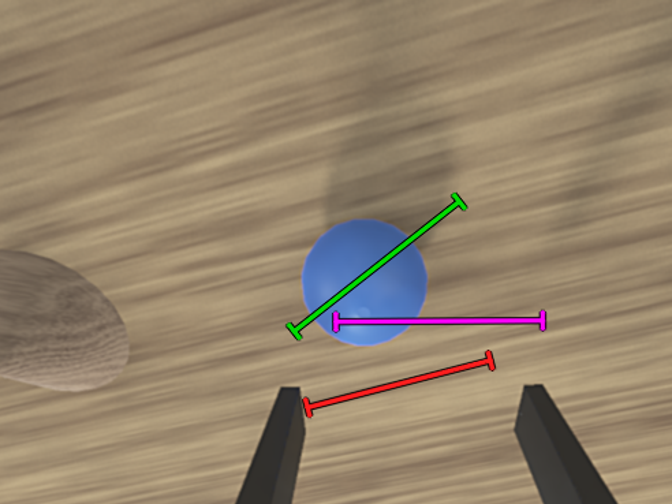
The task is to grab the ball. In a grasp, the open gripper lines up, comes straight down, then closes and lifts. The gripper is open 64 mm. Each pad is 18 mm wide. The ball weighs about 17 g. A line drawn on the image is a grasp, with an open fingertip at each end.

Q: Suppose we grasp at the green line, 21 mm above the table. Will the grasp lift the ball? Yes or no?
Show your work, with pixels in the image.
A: Open fingertips: [294, 331] and [459, 201]
Way in: clear.
The fingers overlap it by 17 mm from their tips.
Width at the pads: 37 mm
Once gripped, the pads press on it about 10° from head-on.
Weight: about 17 g
Center of mass: [365, 283], 3 mm horizontally from the middle of where it's gripped
The pads can hold that.
Answer: Yes
